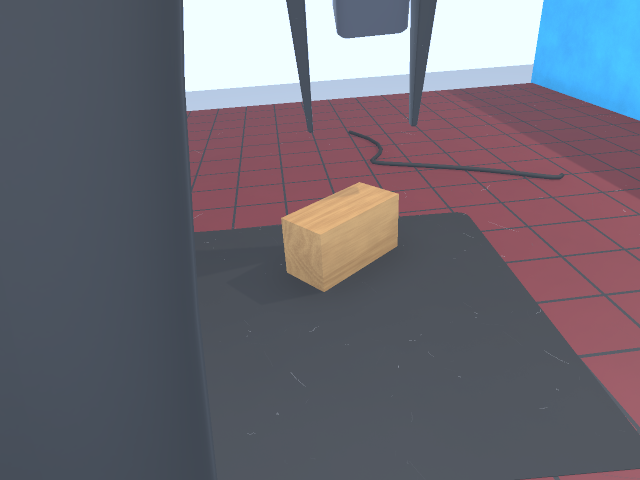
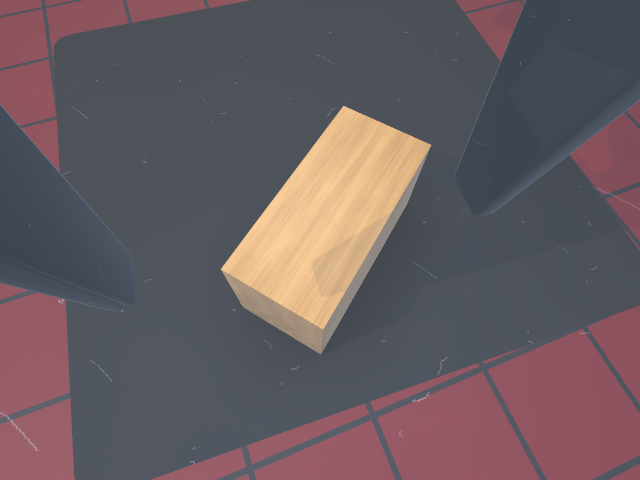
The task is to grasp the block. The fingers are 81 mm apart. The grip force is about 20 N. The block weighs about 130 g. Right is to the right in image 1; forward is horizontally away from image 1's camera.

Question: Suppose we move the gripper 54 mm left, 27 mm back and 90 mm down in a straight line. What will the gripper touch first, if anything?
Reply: The block
